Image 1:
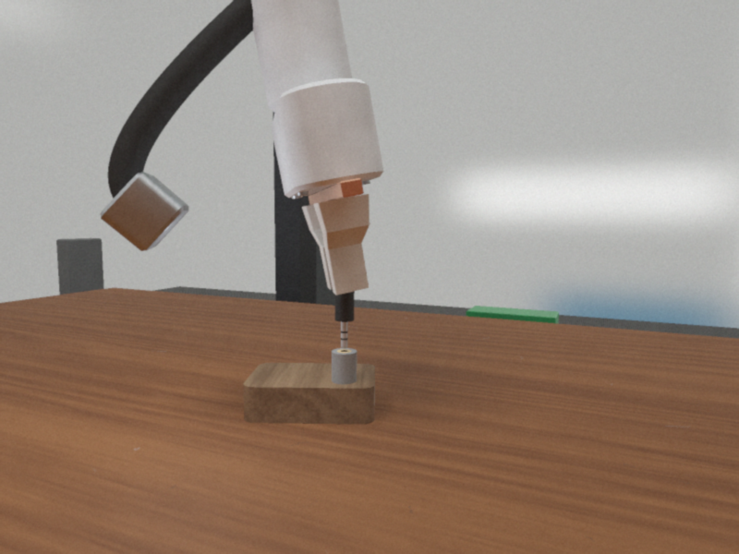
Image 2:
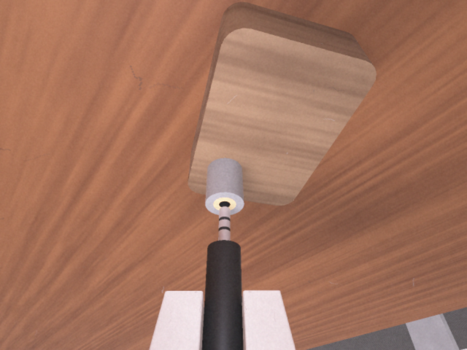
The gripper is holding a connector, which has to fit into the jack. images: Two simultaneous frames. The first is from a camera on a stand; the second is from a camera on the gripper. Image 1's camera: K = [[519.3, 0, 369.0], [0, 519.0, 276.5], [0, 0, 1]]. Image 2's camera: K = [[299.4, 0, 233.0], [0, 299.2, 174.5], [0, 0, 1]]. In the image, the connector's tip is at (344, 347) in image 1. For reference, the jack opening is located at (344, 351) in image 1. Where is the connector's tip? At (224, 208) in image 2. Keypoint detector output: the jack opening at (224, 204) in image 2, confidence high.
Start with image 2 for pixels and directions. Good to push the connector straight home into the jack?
Yes. It's lined up and straight, so push it straight in.
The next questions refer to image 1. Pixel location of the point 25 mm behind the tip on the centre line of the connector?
(344, 298)
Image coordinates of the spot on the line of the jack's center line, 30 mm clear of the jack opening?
(344, 291)
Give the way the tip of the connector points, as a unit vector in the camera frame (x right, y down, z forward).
[-0.01, 0.99, 0.12]
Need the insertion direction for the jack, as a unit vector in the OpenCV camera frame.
[-0.01, 0.99, 0.11]
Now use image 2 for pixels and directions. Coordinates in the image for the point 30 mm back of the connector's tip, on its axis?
(223, 306)
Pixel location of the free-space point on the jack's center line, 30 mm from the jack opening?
(224, 299)
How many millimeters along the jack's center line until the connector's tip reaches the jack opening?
2 mm
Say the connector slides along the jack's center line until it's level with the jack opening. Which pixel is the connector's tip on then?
(224, 204)
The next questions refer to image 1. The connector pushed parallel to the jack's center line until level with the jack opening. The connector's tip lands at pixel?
(344, 351)
